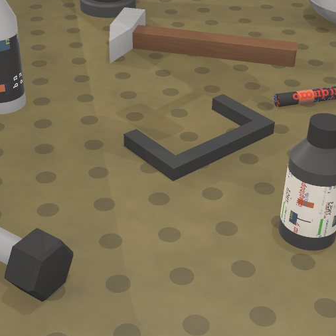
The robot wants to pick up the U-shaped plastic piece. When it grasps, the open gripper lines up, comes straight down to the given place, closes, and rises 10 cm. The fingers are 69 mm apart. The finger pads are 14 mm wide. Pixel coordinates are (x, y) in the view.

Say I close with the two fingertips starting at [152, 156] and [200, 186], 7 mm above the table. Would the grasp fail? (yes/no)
yes
